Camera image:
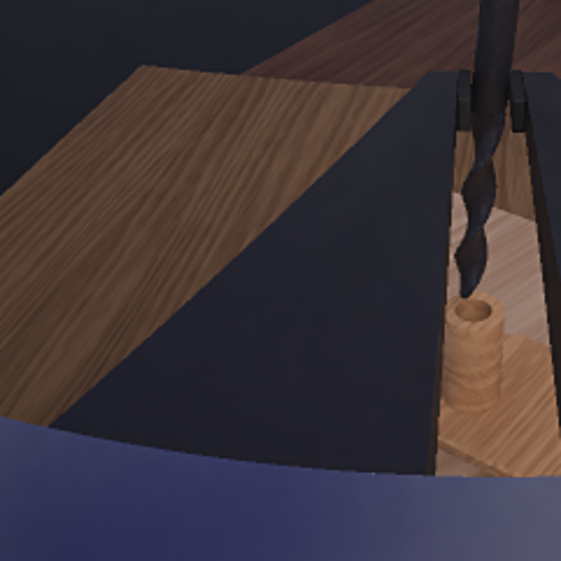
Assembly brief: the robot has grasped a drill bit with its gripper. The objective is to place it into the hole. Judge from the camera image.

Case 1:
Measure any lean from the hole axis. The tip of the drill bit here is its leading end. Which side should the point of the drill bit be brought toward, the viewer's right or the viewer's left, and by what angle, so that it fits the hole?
The viewer's right, 4°
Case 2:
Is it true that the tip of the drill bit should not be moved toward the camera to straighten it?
No
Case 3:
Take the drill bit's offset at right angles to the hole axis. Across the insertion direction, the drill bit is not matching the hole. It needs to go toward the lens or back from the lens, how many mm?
Toward the lens, 2.0 mm.
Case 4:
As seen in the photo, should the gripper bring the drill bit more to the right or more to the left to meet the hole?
It should bring it more to the right.
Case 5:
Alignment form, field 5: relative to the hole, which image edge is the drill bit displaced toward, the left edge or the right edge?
Left edge
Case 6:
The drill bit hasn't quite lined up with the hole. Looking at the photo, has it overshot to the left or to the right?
It has overshot to the left.
